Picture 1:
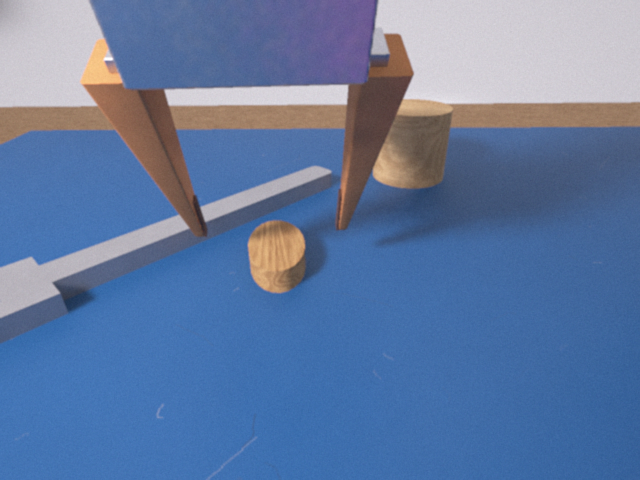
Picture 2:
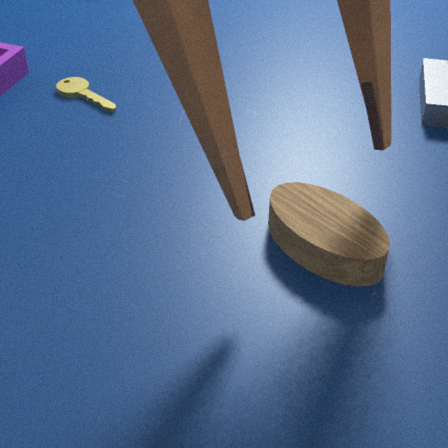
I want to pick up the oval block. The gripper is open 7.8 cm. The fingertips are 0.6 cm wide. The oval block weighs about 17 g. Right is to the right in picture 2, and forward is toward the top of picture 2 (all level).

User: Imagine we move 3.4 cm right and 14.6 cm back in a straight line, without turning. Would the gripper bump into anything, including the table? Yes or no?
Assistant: Yes
